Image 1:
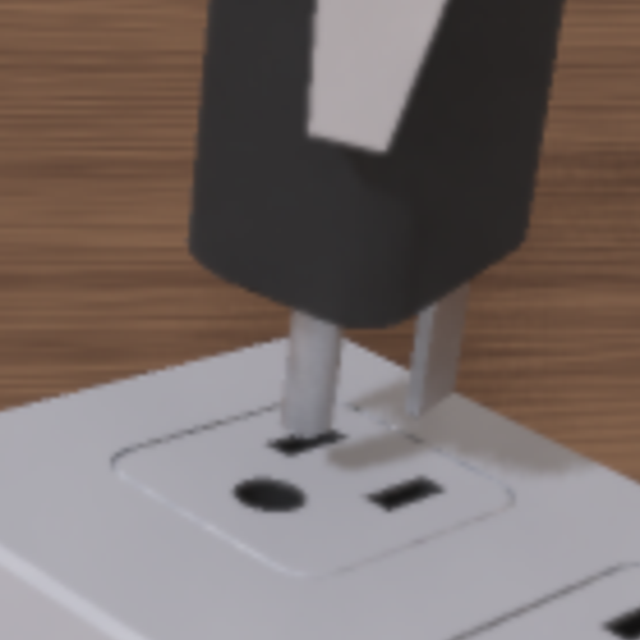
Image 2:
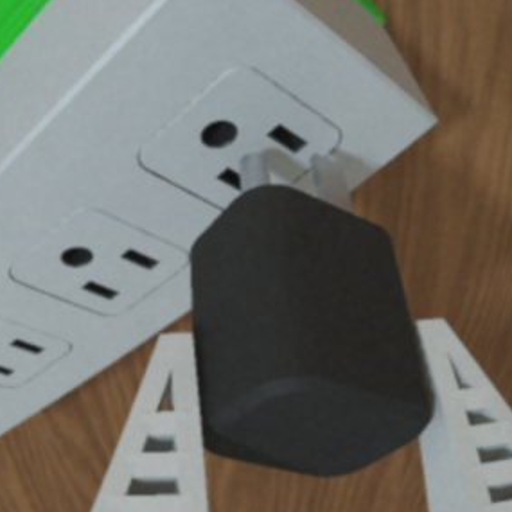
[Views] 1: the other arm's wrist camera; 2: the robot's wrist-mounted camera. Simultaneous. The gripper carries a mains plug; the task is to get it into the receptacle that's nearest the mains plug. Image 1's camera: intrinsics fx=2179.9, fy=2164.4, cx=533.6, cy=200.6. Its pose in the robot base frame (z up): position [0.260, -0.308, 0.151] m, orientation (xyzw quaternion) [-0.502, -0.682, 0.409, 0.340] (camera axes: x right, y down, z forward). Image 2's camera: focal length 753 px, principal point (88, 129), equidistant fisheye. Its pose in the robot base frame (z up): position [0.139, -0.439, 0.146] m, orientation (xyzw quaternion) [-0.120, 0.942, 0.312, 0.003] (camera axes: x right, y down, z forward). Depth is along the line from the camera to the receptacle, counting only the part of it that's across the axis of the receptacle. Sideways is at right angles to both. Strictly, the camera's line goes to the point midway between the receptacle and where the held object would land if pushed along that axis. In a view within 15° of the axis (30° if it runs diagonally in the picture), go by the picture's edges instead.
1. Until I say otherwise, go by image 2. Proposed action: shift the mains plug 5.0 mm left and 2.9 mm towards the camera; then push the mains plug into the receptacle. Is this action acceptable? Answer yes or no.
No. Tilt the mains plug's rear end 6.3° right and 3.6° away from the camera, pivoting on its leading end. Turn it 11.2° clockwise, as seen from its rear end. Then make that move, and push it straight in.
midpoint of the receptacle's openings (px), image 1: (316, 479)
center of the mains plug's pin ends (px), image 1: (341, 402)
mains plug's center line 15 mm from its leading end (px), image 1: (359, 259)
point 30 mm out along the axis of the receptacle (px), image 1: (363, 168)
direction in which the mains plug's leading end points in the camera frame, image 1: [-0.14, 0.90, 0.42]
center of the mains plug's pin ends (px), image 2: (280, 173)
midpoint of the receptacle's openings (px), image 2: (242, 148)
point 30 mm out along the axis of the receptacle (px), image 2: (282, 288)
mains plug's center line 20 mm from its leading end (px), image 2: (294, 264)
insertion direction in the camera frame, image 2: [-0.06, -0.67, 0.74]
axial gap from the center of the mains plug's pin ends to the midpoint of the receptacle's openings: 5.5 mm
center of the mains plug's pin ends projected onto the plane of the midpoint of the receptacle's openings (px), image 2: (272, 151)
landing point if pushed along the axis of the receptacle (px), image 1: (333, 455)
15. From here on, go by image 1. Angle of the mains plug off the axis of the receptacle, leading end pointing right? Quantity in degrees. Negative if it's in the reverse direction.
1.4
